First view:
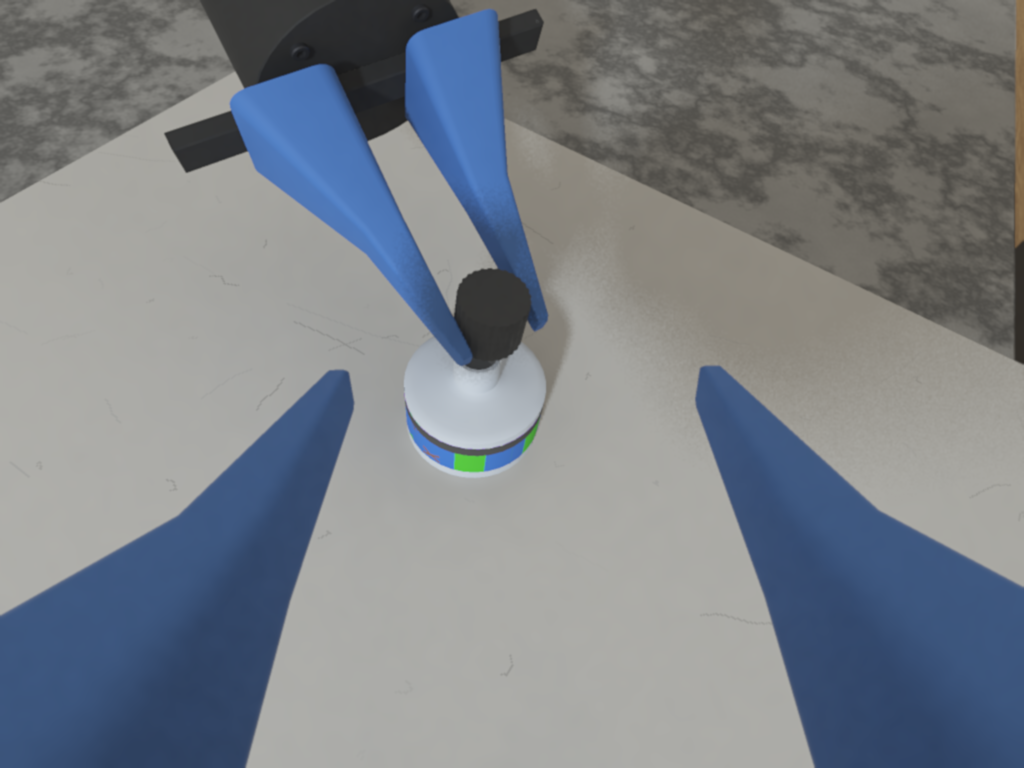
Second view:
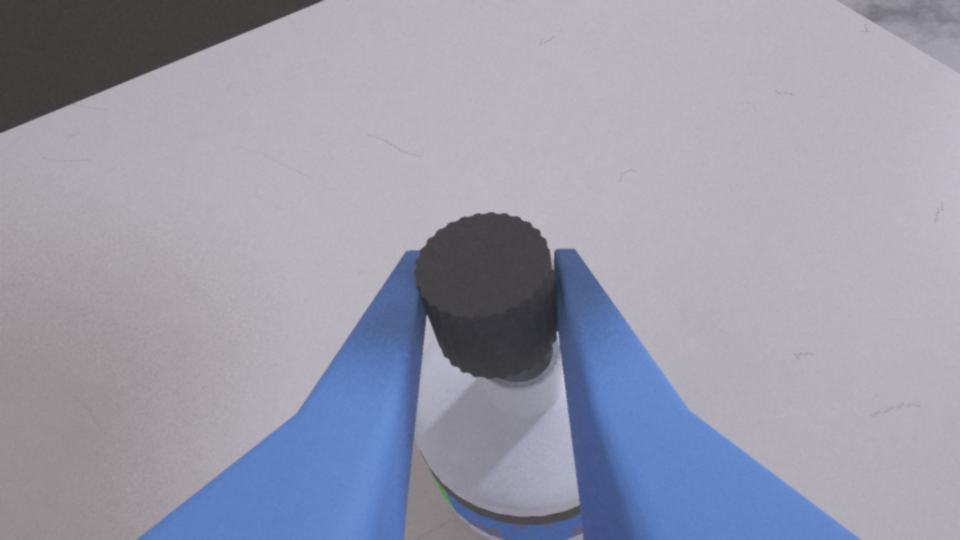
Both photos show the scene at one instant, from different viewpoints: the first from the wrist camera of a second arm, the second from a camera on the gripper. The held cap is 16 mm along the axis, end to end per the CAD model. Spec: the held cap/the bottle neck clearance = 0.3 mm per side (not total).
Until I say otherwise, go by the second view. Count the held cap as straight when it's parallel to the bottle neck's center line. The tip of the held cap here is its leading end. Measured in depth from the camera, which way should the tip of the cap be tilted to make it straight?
Away from the camera
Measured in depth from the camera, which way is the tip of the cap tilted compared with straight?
Toward the camera
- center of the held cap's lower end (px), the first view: (487, 332)
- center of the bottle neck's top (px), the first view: (478, 353)
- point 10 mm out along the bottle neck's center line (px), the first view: (480, 332)
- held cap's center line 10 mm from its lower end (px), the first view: (491, 310)
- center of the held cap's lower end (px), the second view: (497, 325)
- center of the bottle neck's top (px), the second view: (518, 351)
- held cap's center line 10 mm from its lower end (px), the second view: (488, 287)
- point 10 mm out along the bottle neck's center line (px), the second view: (512, 319)
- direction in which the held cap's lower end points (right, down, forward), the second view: [0.17, 0.64, 0.75]
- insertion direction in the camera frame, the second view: [0.14, 0.60, 0.79]
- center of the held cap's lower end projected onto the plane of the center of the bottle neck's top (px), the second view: (503, 352)
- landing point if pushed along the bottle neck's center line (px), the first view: (485, 350)
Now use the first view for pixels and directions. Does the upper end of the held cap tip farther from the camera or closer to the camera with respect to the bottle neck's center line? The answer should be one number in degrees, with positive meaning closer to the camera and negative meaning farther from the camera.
2
